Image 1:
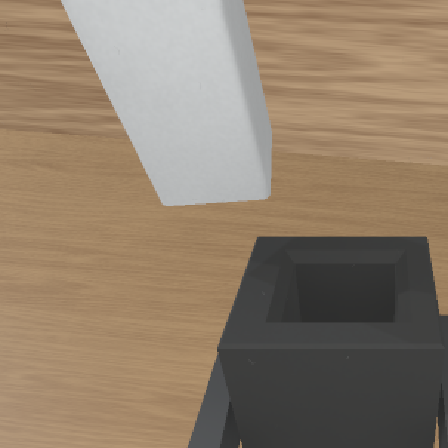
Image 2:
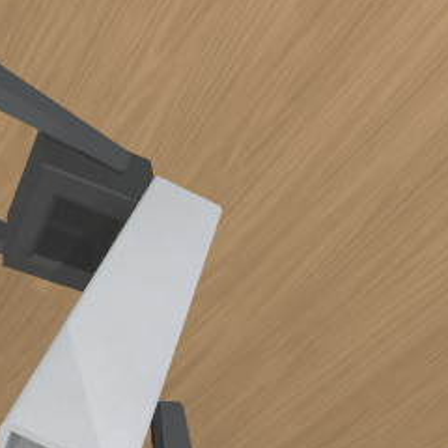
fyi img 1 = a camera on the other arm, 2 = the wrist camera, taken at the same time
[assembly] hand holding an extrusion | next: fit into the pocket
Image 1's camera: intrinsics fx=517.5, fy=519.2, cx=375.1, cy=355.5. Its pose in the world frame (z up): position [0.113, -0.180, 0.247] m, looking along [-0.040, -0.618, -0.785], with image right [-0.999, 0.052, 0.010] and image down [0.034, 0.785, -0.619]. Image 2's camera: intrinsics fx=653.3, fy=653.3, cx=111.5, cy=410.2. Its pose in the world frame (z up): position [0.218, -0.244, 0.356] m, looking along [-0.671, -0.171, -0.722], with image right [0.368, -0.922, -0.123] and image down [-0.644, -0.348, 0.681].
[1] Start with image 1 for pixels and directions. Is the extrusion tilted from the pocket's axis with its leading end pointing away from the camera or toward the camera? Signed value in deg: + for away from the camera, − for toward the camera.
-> 19
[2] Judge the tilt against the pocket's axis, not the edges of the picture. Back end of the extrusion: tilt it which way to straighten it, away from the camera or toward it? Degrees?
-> Away from the camera, 19°
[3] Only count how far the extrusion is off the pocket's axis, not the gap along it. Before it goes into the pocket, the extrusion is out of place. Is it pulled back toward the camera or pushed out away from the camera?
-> Pushed out
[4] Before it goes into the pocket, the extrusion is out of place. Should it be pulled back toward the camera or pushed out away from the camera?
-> Pulled back
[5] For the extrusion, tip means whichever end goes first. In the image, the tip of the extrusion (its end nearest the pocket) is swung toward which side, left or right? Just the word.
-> right
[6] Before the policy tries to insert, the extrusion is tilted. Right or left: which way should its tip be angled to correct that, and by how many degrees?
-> Left, 5 degrees
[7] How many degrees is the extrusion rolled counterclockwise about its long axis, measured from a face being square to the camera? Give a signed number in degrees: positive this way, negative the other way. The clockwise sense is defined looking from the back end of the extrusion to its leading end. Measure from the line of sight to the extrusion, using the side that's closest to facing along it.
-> -16
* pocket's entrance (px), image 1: (342,282)
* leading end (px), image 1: (219,165)
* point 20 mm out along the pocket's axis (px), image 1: (337,175)
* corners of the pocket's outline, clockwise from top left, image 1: (293,254), (396,254), (399,315), (278,315)
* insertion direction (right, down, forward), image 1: [0.00, 0.76, 0.65]
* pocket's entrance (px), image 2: (77,241)
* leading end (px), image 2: (173,224)
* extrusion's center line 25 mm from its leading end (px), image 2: (155,263)
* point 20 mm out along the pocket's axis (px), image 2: (79,281)
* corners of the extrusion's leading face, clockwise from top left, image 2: (155,174), (223,208), (191,270), (127,239)
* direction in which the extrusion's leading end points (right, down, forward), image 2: [0.25, -0.60, 0.76]
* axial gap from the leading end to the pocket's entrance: 14.9 mm
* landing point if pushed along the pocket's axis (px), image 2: (167,196)
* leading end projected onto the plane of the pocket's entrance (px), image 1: (233,235)
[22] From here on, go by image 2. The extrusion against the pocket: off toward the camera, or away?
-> toward the camera
